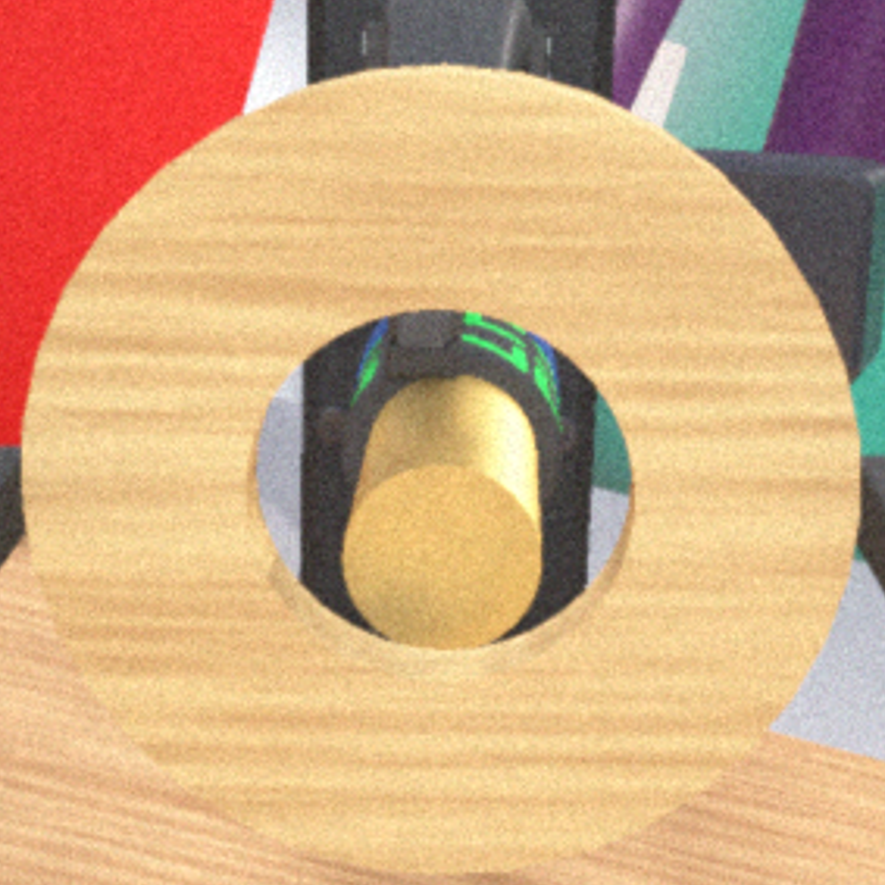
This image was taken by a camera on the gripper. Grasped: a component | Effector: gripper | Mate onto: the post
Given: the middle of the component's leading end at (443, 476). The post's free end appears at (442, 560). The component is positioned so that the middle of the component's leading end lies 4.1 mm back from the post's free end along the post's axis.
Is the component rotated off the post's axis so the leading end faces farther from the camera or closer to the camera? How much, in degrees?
0°
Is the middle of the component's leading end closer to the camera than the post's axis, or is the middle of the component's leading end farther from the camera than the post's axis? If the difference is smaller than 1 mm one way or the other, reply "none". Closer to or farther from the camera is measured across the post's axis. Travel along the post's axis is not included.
Closer
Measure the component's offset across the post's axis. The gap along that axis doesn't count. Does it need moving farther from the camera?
Yes.
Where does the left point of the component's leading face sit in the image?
(41, 435)
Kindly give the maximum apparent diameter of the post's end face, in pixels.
199
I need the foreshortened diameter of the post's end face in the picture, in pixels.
186
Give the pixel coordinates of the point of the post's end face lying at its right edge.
(541, 570)
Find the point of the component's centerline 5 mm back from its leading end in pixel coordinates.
(440, 499)
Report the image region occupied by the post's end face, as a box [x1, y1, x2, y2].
[343, 465, 541, 652]
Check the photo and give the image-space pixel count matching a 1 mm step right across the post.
14.2
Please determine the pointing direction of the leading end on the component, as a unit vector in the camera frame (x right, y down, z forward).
[0.02, -0.31, 0.95]
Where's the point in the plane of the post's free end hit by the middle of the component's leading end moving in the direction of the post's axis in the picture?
(445, 459)
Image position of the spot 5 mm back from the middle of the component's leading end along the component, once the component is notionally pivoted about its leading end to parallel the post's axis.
(441, 499)
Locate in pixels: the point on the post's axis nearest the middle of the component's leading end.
(440, 580)
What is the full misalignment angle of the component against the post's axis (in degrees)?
1
